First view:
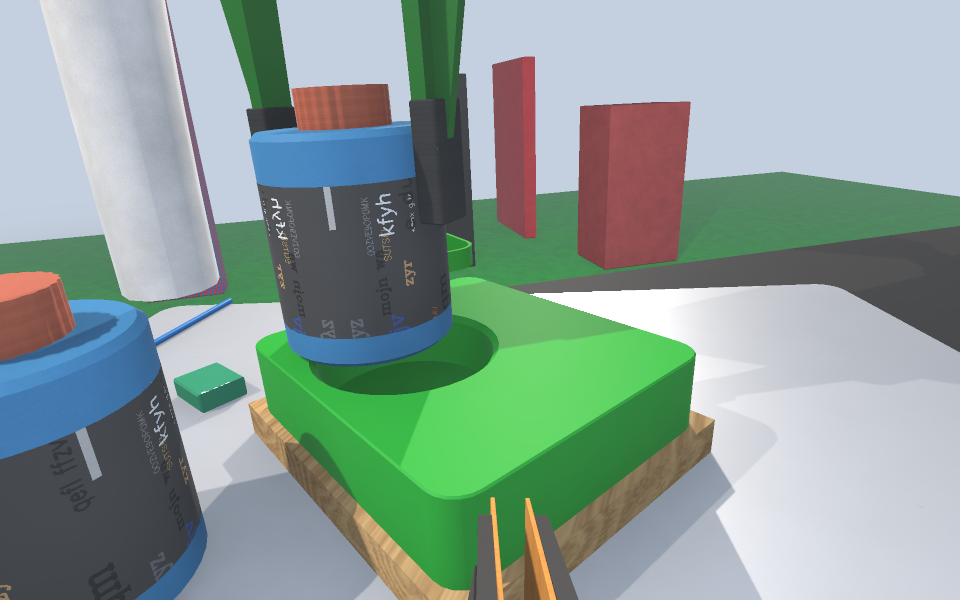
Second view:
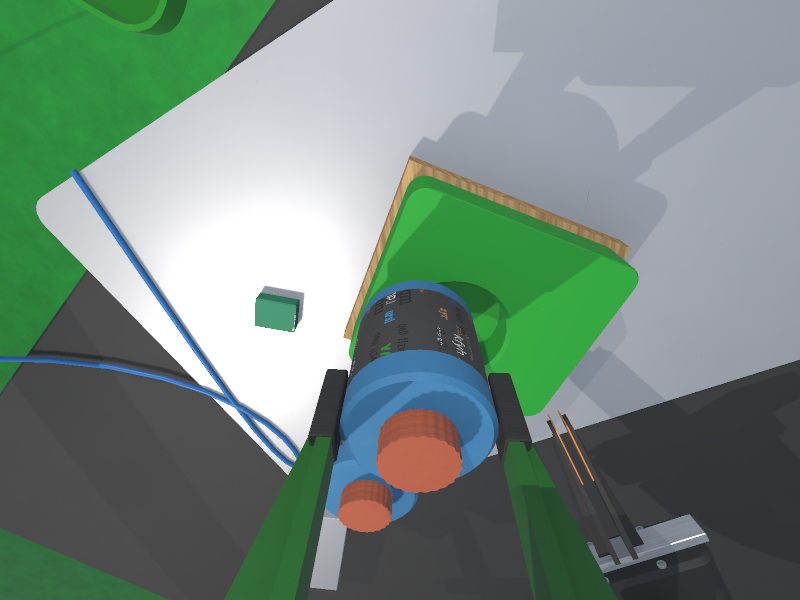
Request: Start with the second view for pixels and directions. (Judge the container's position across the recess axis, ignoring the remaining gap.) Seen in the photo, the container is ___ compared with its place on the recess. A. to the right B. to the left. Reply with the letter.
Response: B
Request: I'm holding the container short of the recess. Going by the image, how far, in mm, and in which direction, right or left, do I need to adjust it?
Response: 17.3 mm, right
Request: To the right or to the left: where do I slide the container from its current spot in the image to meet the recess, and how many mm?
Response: To the right, 17.3 mm
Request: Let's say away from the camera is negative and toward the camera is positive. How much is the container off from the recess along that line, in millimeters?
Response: +6.8 mm
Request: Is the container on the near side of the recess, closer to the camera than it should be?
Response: Yes
